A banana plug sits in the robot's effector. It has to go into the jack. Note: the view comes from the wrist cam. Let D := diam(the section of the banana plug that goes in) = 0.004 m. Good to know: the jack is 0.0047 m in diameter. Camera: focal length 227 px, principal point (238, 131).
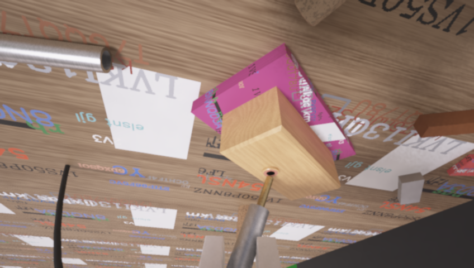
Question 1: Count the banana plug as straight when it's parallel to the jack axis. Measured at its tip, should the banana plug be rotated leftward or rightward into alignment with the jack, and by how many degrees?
Leftward, 21°
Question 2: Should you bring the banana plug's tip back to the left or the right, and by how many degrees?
The left, 21°
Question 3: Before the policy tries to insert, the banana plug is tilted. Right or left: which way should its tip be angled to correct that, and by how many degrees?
Left, 21 degrees
